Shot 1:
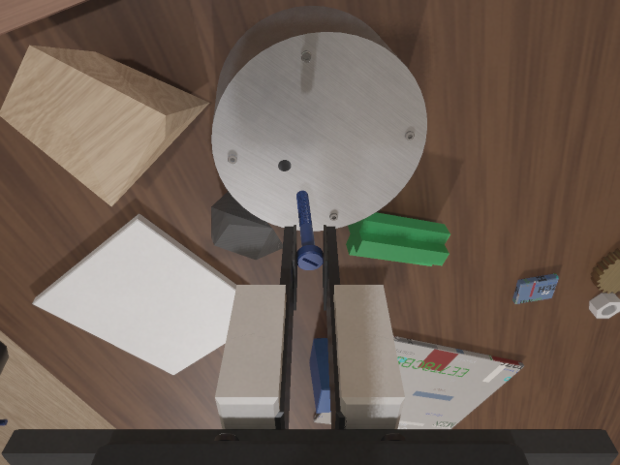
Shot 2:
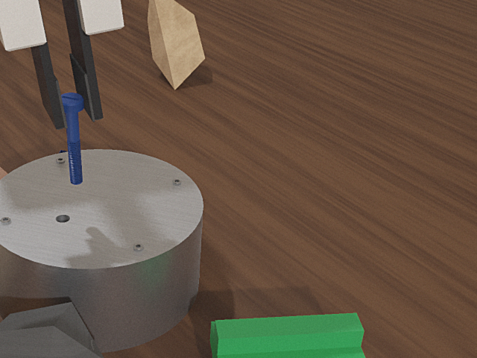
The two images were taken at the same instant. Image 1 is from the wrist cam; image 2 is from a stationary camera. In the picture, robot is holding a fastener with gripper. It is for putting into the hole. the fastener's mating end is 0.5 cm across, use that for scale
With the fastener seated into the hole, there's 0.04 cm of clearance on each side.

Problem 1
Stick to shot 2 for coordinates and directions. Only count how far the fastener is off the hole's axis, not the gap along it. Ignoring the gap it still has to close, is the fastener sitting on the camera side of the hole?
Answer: Yes

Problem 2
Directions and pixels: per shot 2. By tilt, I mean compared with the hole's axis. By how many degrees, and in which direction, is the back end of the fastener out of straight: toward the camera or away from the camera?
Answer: 4°, toward the camera

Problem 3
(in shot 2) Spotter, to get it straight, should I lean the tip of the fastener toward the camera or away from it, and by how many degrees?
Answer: Toward the camera, 4°

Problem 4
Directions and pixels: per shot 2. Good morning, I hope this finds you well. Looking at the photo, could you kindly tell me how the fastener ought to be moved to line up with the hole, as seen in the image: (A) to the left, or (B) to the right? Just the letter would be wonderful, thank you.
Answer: A
